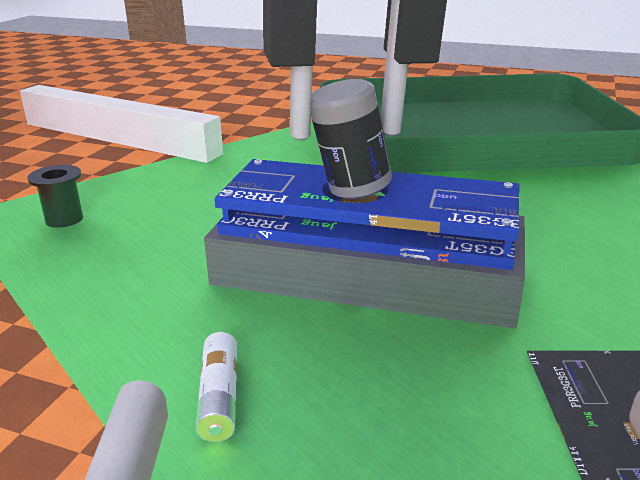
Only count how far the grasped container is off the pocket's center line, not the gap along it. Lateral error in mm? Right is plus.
3 mm
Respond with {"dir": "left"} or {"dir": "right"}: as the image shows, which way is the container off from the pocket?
{"dir": "right"}
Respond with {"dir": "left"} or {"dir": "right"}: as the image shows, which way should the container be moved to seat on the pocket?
{"dir": "left"}
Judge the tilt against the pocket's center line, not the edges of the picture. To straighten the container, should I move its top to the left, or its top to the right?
Top to the right
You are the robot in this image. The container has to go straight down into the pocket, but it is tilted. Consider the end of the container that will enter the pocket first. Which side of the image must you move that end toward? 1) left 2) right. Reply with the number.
1
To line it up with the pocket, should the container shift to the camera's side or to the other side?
the other side
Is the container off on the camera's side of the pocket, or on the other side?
the camera's side
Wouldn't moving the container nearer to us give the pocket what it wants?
No
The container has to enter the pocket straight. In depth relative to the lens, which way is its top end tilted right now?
Toward the lens
